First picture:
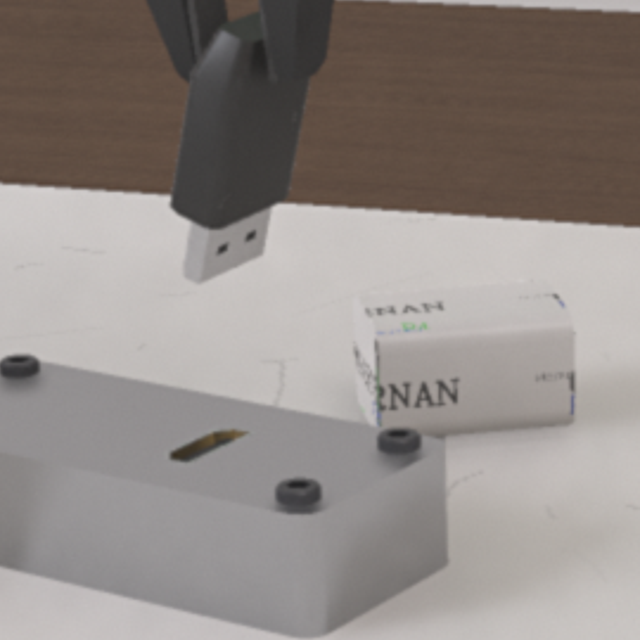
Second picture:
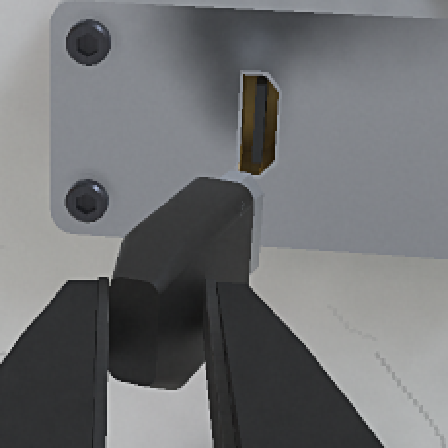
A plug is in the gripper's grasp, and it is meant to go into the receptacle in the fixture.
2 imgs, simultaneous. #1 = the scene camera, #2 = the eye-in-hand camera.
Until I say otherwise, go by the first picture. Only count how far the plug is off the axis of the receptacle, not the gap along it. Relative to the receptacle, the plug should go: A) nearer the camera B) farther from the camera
A

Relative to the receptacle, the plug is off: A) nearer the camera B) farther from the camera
B

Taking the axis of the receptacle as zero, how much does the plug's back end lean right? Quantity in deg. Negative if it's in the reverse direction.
11.6

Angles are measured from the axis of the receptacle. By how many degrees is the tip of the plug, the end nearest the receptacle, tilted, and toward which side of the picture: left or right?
11.6° to the left

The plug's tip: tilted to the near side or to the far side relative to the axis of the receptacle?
far side

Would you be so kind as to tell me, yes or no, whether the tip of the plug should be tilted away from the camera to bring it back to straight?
No
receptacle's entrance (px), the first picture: [205, 445]
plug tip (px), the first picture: [218, 264]
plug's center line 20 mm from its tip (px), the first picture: [242, 128]
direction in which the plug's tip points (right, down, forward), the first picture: [-0.18, 0.81, 0.56]
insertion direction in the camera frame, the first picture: [0.03, 0.92, 0.40]
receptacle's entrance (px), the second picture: [258, 125]
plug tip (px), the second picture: [244, 226]
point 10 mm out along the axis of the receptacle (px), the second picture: [254, 151]
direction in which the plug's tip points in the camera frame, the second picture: [0.42, -0.37, 0.83]
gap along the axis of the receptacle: 24 mm
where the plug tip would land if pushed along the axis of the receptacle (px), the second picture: [255, 158]
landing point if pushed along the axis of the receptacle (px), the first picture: [227, 435]

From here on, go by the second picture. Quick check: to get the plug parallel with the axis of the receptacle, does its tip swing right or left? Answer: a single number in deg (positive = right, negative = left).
-16.6

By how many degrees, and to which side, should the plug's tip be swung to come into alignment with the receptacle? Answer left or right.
16.6 degrees, left
